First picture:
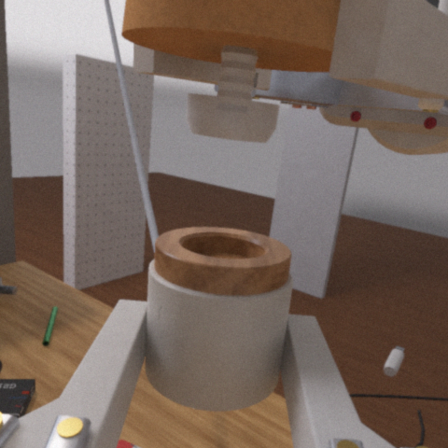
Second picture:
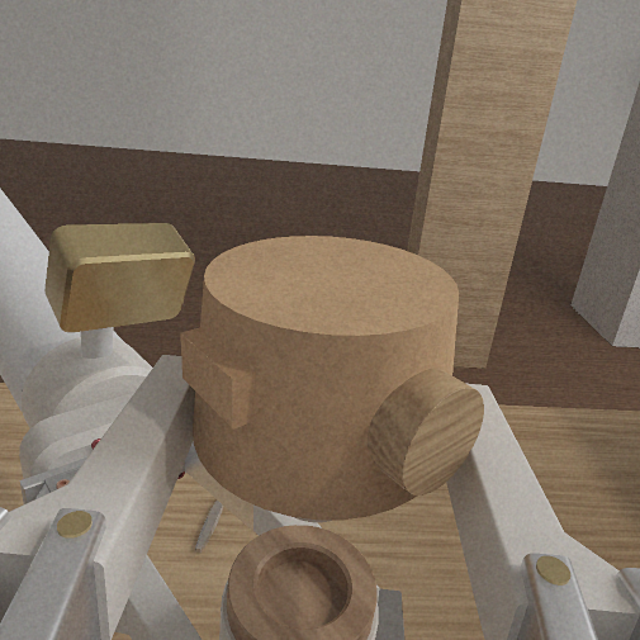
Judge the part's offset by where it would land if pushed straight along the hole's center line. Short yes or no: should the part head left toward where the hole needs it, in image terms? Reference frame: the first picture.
No
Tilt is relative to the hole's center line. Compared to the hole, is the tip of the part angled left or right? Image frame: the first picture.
Left.
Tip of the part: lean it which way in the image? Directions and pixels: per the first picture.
Right
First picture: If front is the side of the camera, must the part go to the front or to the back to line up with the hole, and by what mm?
To the back, 1 mm.
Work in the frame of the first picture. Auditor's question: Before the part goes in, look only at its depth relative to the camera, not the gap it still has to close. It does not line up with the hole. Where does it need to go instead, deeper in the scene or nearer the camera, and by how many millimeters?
Deeper in the scene, 1 mm
